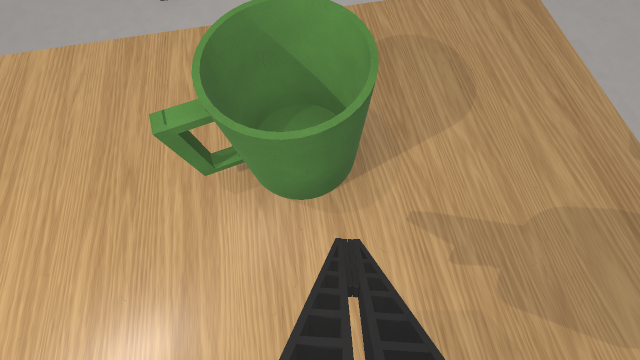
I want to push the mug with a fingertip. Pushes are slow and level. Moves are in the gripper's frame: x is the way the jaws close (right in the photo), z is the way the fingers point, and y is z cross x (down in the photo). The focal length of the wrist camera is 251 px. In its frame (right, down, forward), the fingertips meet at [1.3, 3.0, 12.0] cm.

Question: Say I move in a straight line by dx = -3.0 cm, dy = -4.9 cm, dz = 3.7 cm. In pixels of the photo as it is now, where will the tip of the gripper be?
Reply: [296, 128]

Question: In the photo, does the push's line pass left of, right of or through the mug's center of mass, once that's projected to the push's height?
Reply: Through it

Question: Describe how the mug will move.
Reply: It slides along with almost no turn.

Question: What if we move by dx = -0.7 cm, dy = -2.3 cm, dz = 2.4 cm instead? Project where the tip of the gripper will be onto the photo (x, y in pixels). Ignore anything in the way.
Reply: [334, 181]
